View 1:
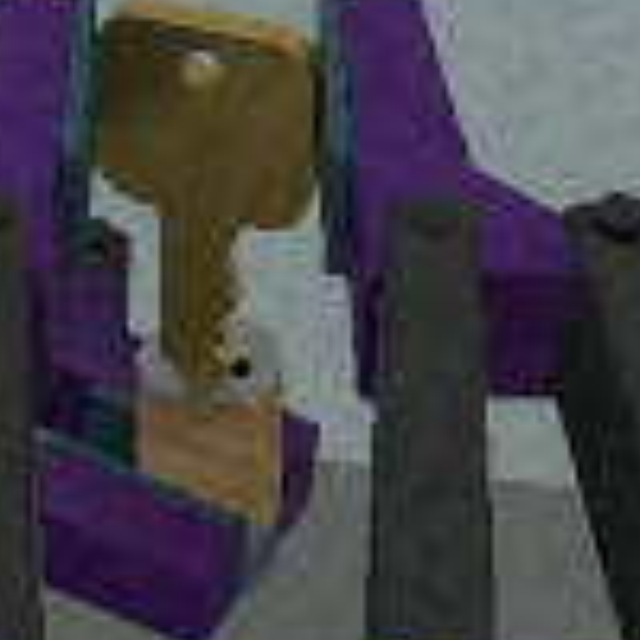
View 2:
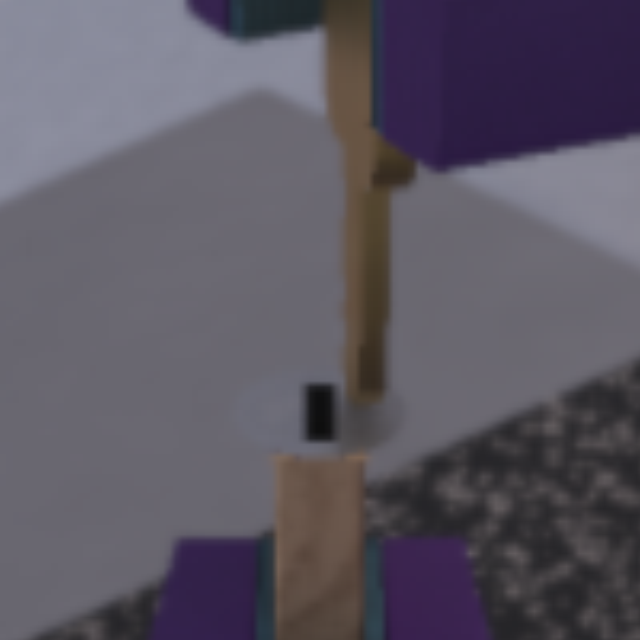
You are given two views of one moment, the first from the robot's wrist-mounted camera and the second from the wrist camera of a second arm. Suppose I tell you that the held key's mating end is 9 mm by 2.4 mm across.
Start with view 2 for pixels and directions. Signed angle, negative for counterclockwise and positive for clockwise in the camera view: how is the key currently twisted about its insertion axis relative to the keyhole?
-10.3°
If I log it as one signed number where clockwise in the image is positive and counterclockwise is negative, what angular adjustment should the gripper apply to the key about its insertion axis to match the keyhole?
10.3°
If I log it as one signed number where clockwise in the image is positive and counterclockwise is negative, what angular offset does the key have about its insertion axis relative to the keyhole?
-10.3°
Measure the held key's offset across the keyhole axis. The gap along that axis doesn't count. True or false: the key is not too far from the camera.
False
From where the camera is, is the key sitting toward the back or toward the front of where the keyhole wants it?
back
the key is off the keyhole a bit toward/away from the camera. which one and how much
away, 1 mm
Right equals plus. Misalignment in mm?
4 mm
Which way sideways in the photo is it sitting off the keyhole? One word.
right
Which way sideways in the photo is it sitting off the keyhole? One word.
right
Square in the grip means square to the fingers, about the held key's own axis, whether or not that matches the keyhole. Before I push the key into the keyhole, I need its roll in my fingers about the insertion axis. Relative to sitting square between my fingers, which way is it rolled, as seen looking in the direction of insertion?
Clockwise
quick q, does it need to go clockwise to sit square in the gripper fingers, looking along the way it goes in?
no
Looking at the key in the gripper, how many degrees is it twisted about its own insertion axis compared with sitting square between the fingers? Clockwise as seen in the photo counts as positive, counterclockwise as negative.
18.9°
